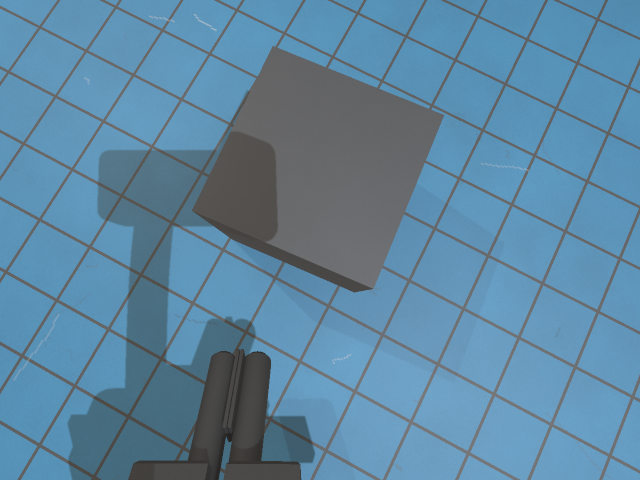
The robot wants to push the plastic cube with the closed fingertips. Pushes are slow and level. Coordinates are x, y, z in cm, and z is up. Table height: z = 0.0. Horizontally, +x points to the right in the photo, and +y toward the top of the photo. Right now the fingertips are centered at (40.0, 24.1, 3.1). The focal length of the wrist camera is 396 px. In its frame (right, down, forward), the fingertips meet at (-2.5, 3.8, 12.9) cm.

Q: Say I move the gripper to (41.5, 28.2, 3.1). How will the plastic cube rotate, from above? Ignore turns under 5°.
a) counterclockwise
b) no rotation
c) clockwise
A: b

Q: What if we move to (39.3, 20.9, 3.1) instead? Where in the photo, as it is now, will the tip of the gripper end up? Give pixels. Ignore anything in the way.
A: (216, 464)

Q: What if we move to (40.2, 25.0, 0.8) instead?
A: (259, 326)

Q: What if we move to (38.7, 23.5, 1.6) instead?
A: (214, 368)

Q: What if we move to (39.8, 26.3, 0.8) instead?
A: (250, 292)

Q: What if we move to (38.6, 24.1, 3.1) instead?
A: (200, 357)
